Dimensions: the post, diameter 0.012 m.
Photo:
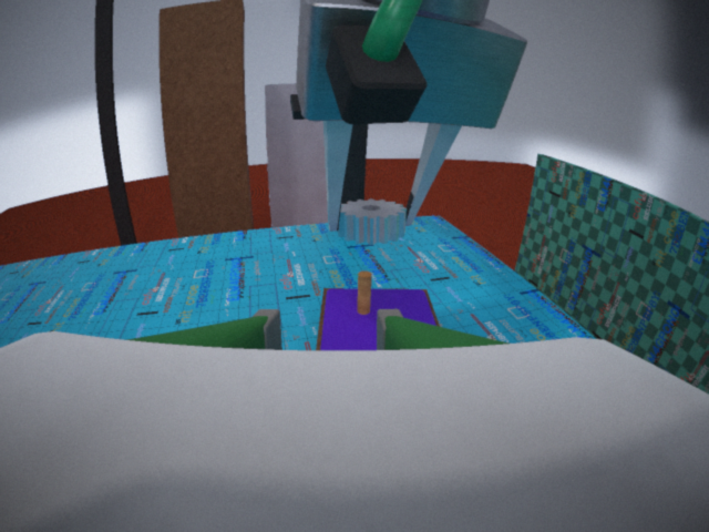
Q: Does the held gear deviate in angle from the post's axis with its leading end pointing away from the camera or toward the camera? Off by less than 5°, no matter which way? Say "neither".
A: neither

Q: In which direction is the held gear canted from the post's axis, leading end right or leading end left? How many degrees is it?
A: 2° right
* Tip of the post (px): (365, 274)
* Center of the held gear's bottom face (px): (371, 232)
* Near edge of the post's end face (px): (364, 277)
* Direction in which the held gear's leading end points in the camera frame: [0.01, 0.90, 0.44]
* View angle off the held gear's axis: 70°
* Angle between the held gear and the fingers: 27°
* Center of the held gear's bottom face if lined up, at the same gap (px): (366, 231)
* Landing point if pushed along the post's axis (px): (369, 274)
